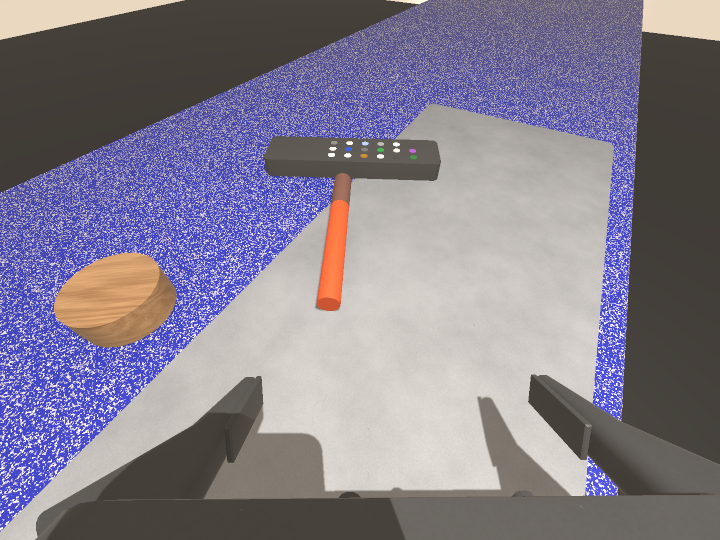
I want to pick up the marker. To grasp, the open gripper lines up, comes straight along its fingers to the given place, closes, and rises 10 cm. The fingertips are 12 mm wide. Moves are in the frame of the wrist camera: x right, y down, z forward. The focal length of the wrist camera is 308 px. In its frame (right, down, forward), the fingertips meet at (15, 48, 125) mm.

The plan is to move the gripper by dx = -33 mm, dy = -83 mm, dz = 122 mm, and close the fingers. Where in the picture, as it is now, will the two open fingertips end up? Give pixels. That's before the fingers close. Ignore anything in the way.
(269, 226) and (404, 226)

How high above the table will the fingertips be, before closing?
11 mm

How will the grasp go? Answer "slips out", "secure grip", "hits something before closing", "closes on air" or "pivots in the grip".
secure grip
